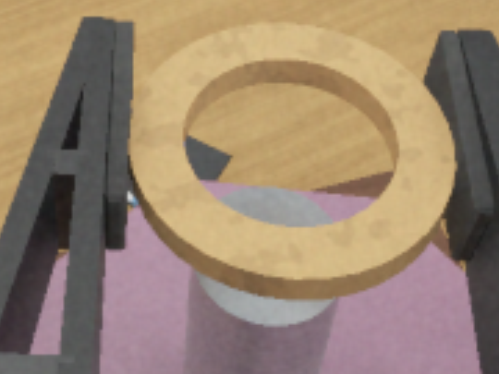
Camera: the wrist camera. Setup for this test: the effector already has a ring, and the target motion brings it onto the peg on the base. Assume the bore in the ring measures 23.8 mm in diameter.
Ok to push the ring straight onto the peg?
Not yet. Tilt the ring's back end 3° nearer to the camera, pivoting on its leading end. Then push it straight on.
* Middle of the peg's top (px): (269, 252)
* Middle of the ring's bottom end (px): (287, 160)
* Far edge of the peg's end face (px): (280, 188)
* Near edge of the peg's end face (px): (257, 323)
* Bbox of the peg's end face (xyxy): [191, 186, 347, 325]
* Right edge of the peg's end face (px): (347, 268)
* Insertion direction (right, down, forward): [-0.01, 0.71, 0.70]
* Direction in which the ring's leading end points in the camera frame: [0.01, 0.75, 0.66]
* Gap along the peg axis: 20.0 mm
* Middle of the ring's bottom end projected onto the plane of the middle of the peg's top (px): (271, 252)
